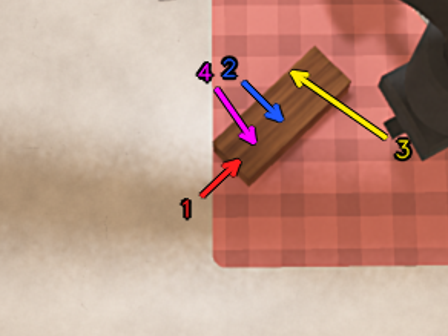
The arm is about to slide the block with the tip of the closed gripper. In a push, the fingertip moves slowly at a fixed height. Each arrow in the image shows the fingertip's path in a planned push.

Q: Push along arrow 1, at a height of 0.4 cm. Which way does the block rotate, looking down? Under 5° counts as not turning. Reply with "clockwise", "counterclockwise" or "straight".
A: straight
